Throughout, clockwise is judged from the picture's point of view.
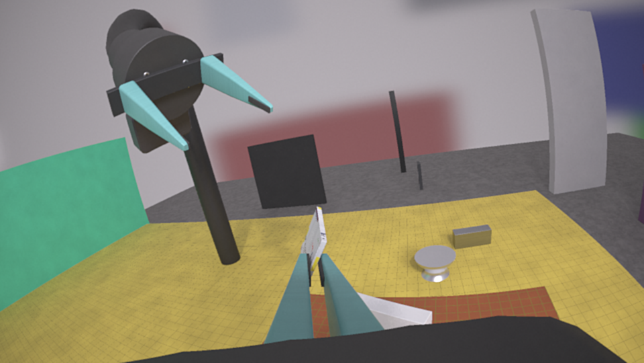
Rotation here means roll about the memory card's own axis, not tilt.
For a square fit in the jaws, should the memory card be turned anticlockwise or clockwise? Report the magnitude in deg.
anticlockwise, 18°
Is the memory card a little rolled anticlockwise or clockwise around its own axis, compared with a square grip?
clockwise
